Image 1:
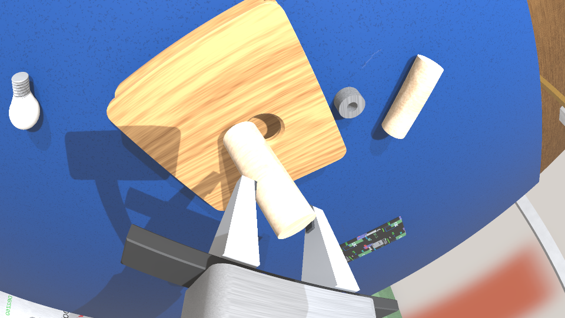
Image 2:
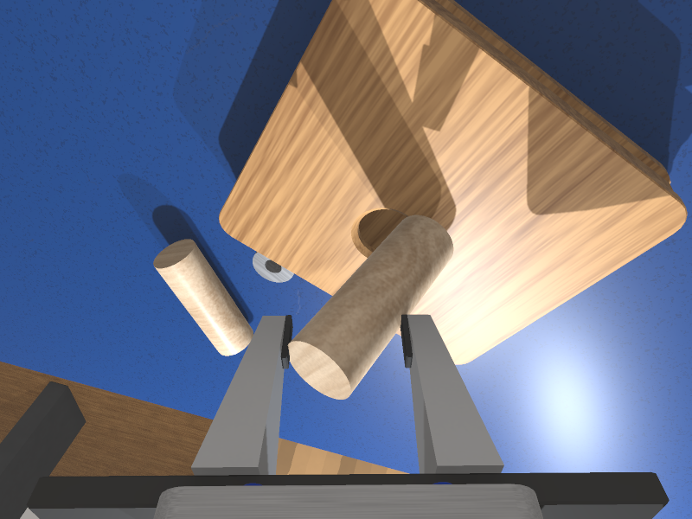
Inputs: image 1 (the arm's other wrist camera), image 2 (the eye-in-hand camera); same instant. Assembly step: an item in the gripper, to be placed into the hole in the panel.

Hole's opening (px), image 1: (263, 130)
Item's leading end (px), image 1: (240, 135)
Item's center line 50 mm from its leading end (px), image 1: (285, 208)
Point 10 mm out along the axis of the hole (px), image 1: (266, 142)
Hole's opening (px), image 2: (386, 237)
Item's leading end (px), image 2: (424, 241)
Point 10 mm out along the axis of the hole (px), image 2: (381, 255)
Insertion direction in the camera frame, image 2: [0.22, -0.65, 0.73]
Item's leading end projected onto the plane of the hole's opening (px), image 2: (426, 231)
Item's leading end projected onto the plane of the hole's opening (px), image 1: (239, 129)
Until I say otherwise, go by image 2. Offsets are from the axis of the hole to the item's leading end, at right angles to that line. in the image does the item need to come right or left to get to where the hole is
left
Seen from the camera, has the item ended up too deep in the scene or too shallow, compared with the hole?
Too shallow
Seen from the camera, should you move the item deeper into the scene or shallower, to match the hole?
Deeper
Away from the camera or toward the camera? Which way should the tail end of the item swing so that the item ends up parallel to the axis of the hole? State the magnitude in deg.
Toward, 4°
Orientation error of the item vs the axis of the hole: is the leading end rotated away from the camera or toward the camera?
Toward
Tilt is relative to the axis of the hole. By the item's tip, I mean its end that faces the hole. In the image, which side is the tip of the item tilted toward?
Right
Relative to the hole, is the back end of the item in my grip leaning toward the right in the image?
No
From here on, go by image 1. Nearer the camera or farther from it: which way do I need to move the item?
Farther from it.
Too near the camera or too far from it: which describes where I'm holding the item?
Too near the camera.
